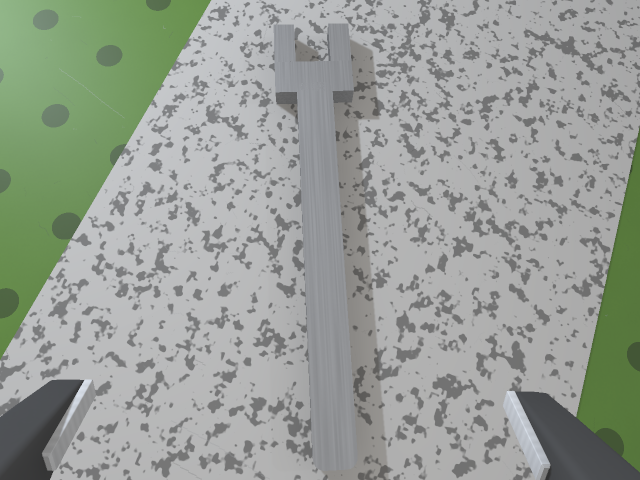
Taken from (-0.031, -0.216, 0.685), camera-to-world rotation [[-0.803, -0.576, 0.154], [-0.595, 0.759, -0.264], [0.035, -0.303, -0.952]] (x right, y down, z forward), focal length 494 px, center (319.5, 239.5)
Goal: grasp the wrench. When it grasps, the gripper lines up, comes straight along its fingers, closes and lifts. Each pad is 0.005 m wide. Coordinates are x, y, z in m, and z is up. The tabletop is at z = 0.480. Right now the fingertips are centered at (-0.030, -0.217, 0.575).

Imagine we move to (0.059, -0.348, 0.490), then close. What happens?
It slips out as the fingers close.

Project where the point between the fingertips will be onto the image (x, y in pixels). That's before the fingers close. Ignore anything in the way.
(318, 43)

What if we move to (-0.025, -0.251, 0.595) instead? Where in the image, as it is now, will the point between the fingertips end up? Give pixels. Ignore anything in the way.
(386, 229)

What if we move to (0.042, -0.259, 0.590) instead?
(161, 39)

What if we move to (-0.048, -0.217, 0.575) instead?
(370, 445)

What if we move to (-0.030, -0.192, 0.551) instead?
(240, 478)

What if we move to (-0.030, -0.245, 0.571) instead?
(374, 291)

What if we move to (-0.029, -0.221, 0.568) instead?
(309, 374)

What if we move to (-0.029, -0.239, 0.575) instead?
(357, 307)

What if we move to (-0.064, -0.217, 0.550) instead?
(409, 477)
